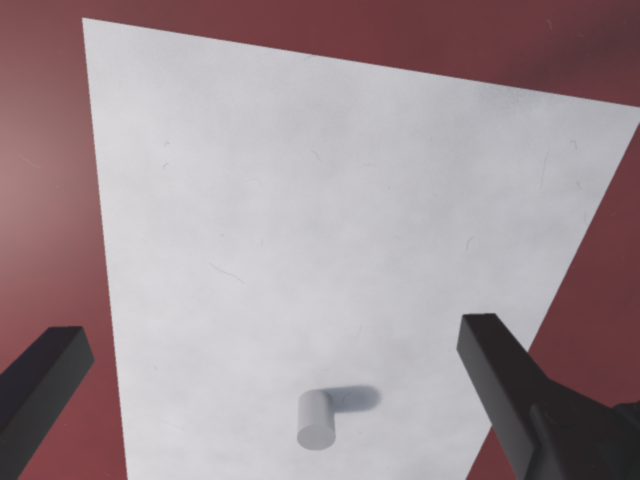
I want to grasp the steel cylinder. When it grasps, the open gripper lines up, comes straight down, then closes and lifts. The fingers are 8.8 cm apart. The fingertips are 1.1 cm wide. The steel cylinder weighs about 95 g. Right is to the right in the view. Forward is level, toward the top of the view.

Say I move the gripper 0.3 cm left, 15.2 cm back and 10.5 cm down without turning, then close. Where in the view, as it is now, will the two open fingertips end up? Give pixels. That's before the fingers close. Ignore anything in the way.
(225, 418) and (363, 413)

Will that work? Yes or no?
Yes
